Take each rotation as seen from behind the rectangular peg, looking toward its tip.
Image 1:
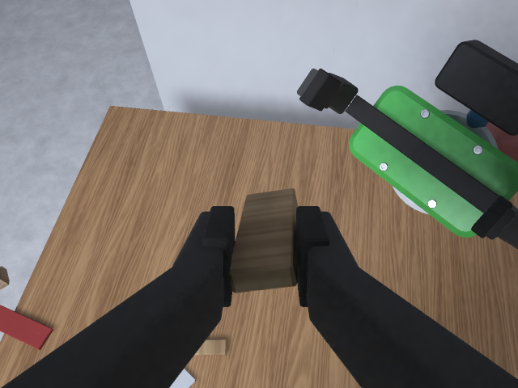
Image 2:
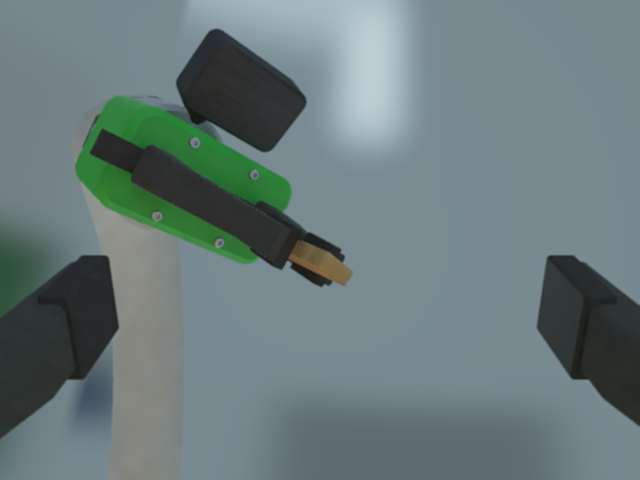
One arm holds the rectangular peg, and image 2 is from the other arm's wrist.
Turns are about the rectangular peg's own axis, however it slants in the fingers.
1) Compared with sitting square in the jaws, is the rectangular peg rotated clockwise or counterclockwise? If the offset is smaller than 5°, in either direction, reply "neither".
Counterclockwise
